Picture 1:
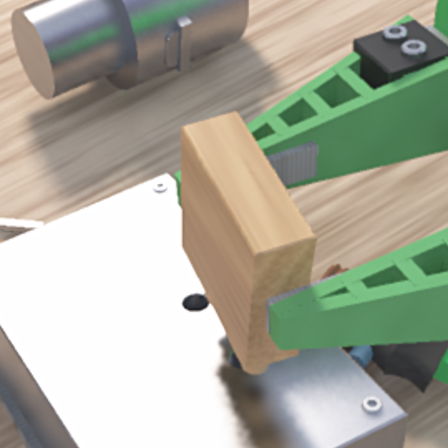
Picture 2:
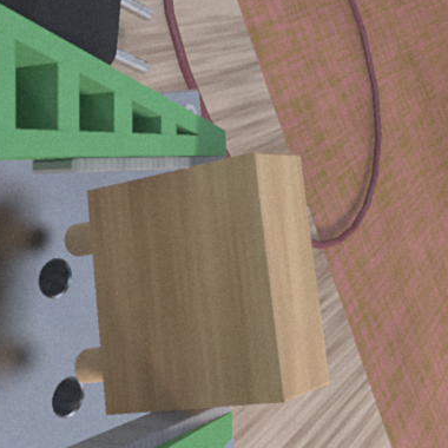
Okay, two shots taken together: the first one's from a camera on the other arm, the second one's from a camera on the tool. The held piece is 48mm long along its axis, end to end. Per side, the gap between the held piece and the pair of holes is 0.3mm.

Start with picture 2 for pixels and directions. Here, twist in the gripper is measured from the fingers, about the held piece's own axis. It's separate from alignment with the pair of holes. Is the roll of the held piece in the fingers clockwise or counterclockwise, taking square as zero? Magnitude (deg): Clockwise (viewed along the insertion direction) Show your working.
Across its leading end, its midline runs from (74,224) to (87,382)
Square in the fingers, that would run from (72,225) to (89,381)
So it's rolled about 2° clockwise
So: Clockwise, 2°

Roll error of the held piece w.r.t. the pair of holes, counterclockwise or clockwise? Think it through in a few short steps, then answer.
Across its leading end, its midline runs from (74,224) to (87,382)
Matched to the pair of holes, that would run from (64,226) to (97,378)
So it's rolled about 9° clockwise
So: Clockwise

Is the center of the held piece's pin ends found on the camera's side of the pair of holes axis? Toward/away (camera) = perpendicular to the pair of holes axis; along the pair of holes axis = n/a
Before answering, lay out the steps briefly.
Picture 2: leading end at (81,302), pair of holes at (62,337)
Picture 1: leading end at (235,327), pair of holes at (219,329)
Let g be the gap along the axis, d the offset away from picture 2's camera, and s the offset downward in picture 2
s ≈ -6.5 mm
In picture 2 it looks 2.0 mm out along the axis: 0.67 g + 0.74 d + 0.02 s = 2.0
In picture 1 it looks 3.6 mm across the axis (right is positive): -0.99 d - 0.14 s = 3.6
Solving: g = 6.2 mm, d = -2.7 mm
So: Yes

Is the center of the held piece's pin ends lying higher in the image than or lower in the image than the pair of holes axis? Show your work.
Leading end at (81,302), pair of holes at (62,337)
Gap along the axis ≈ 6.2 mm
Pushed straight in, it lands at (56,301)
Its miss has a component of 36.5 px up in the image
Scale that way ≈ 5.61 px/mm
Offset = 36.5 / 5.61 = 6.5 mm
So: Higher

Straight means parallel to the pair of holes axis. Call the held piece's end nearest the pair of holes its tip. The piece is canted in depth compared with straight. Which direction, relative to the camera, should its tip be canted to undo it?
Toward the camera

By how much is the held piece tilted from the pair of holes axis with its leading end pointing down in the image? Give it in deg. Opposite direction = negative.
8
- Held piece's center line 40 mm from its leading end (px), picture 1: (243,206)
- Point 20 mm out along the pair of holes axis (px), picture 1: (215,267)
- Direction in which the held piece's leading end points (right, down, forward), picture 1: [0.10, 0.57, 0.82]
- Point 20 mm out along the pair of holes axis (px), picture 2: (143,343)
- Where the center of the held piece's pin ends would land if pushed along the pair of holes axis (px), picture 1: (236,346)

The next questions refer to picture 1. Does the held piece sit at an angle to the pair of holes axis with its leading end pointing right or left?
Left

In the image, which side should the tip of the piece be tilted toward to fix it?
Right

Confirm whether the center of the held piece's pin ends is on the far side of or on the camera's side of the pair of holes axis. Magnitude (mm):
Camera's side, 6.0 mm

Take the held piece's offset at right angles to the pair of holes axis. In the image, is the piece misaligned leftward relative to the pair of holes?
No

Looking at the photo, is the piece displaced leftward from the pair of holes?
No
